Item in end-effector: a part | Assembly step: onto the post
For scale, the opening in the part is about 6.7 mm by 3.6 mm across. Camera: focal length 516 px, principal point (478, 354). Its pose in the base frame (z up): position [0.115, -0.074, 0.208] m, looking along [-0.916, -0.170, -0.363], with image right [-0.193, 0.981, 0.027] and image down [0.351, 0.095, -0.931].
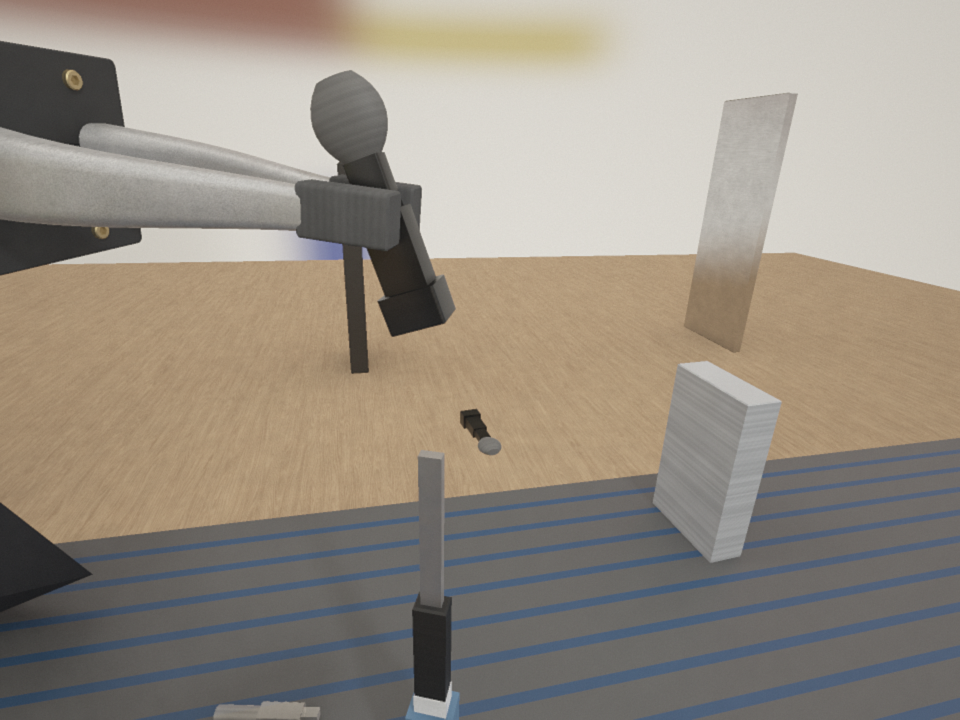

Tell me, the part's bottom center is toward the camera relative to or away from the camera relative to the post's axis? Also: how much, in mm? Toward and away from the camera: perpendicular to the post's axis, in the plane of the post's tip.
Away, 11 mm
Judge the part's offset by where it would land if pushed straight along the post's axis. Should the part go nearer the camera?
Yes
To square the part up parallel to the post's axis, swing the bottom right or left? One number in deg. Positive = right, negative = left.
-19
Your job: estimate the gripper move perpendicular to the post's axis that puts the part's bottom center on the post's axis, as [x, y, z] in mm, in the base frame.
[9.7, 4.3, 0.0]
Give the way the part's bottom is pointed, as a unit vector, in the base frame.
[-0.03, 0.33, -0.94]
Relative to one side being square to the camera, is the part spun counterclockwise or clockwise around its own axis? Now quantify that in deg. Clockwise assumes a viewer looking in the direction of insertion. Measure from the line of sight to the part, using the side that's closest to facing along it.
Clockwise, 22°
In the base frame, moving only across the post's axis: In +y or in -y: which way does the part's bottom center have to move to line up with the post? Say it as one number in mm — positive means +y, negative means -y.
4
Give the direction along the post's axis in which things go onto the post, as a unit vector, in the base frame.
[0.00, 0.00, -1.00]
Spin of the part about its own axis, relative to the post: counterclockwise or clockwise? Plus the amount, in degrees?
0°
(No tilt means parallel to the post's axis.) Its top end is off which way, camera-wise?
Away from the camera.
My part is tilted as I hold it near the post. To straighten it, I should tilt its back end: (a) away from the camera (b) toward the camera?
b
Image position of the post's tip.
(431, 454)
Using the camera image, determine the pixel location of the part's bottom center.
(424, 323)
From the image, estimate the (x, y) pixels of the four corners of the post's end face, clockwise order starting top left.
(421, 449), (444, 452), (441, 459), (417, 456)
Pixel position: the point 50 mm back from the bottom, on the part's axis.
(348, 116)
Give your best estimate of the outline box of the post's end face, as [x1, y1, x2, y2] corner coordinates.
[417, 449, 444, 459]
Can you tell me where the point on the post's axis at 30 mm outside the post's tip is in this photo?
(430, 344)
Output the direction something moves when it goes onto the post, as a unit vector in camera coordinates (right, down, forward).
[-0.03, 0.93, 0.36]
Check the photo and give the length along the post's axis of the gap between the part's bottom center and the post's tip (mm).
32 mm
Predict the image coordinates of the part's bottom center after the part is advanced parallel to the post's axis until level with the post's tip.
(425, 433)
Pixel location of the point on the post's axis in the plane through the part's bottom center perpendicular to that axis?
(430, 337)
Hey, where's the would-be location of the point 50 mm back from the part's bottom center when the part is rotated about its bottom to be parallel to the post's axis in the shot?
(421, 103)
